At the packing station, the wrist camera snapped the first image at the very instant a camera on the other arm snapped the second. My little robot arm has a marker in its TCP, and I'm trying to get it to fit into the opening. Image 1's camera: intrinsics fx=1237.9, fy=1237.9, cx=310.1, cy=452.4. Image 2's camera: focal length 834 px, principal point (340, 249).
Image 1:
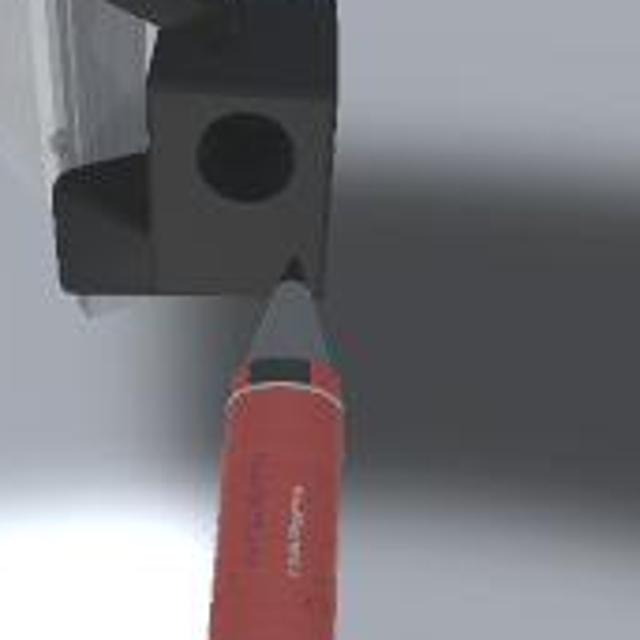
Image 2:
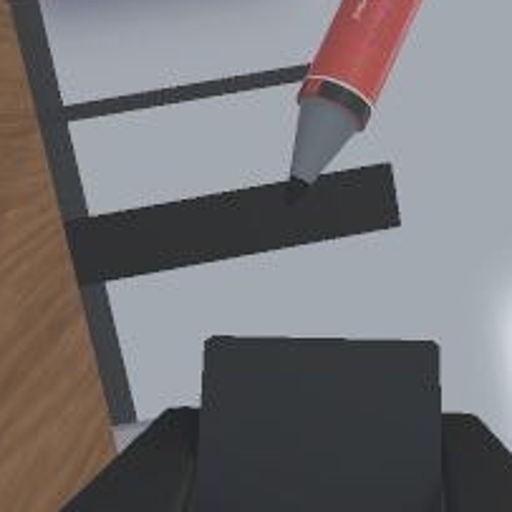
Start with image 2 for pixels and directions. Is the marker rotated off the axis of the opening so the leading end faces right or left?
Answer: Left
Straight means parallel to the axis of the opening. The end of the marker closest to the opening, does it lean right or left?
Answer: It leans left.
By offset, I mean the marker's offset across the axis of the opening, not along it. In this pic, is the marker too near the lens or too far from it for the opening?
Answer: Too far
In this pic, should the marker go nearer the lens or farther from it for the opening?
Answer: Nearer
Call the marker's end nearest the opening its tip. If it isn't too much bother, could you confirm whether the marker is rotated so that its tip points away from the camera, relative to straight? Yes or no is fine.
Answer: Yes
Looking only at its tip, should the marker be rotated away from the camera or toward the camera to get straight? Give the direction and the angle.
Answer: Toward the camera, 2.4°
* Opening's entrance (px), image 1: (246, 158)
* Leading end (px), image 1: (294, 260)
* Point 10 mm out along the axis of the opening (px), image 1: (243, 188)
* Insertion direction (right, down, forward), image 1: [0.01, -0.66, 0.75]
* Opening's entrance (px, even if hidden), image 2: (281, 347)
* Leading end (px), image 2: (289, 203)
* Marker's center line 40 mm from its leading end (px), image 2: (364, 38)
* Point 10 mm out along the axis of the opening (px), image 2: (283, 294)
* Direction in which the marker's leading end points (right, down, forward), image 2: [-0.39, 0.90, -0.20]
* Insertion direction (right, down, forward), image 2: [-0.02, 0.97, -0.23]
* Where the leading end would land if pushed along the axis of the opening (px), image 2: (283, 351)
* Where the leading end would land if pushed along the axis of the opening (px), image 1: (298, 160)
